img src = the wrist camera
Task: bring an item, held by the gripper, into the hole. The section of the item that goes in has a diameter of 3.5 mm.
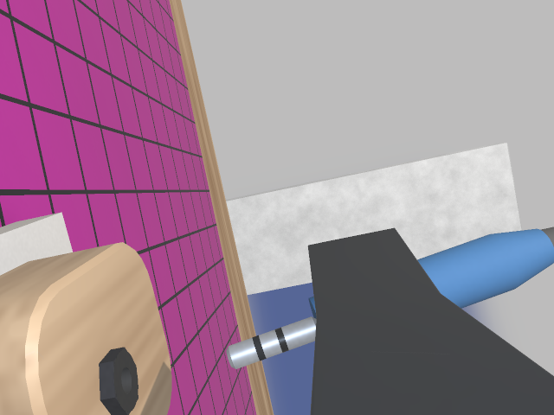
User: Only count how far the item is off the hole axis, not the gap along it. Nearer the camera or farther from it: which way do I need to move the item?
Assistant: Nearer the camera.
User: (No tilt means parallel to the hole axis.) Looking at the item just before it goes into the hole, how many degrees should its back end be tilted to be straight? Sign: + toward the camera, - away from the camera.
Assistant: +6°
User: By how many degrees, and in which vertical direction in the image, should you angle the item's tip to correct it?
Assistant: 9° up
